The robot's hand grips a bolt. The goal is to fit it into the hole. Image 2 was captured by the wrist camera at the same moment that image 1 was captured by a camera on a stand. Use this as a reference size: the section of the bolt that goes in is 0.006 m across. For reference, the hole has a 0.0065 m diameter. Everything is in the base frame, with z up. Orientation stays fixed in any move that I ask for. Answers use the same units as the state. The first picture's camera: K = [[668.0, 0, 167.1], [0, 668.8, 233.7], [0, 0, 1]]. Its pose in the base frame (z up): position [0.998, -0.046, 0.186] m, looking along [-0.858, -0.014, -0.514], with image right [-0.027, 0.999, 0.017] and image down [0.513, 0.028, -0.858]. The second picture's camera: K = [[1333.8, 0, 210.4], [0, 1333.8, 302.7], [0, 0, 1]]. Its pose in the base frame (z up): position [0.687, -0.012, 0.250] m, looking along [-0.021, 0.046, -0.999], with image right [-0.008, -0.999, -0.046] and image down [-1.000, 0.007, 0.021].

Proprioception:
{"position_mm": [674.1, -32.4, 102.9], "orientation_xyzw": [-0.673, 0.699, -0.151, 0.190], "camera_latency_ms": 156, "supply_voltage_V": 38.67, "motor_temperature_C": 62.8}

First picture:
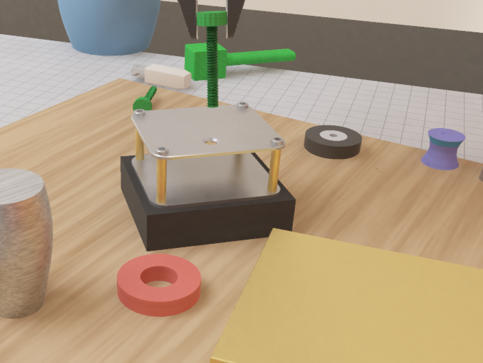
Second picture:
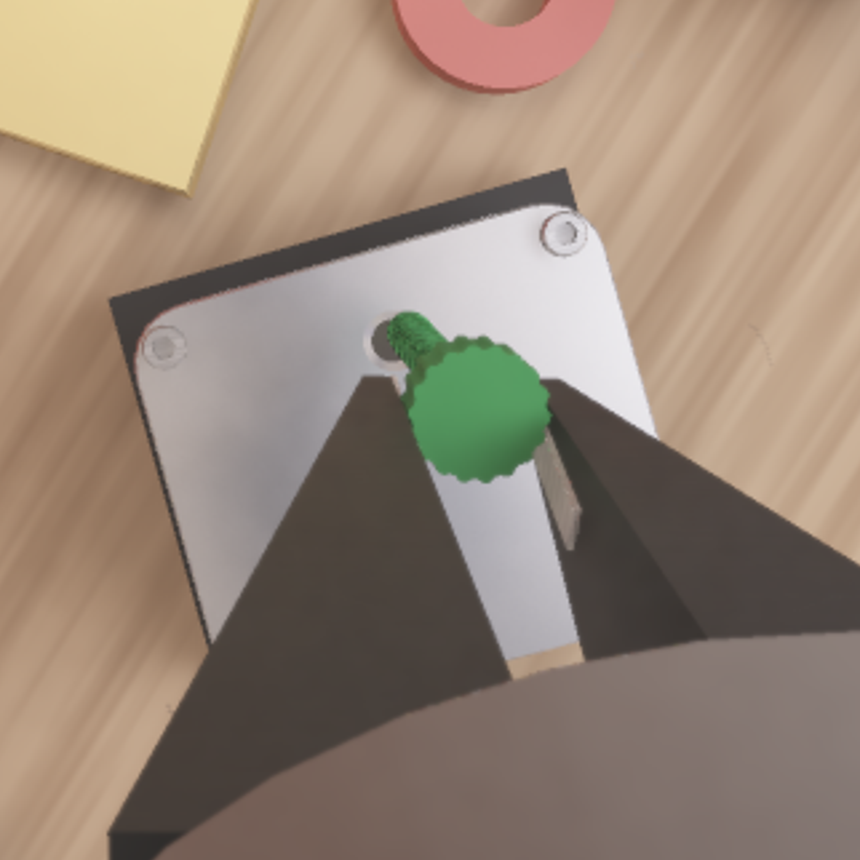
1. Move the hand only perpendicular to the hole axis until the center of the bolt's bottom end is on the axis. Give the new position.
[671.9, -32.2, 102.9]
